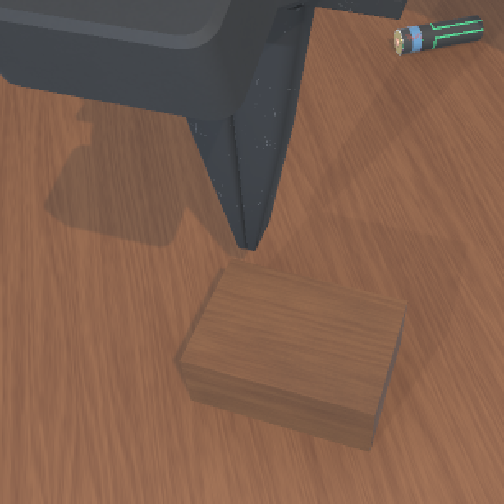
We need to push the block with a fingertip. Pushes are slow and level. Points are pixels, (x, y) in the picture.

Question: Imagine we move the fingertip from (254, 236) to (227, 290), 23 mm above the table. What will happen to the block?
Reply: It slides, and turns counterclockwise by about 20° (seen from above).
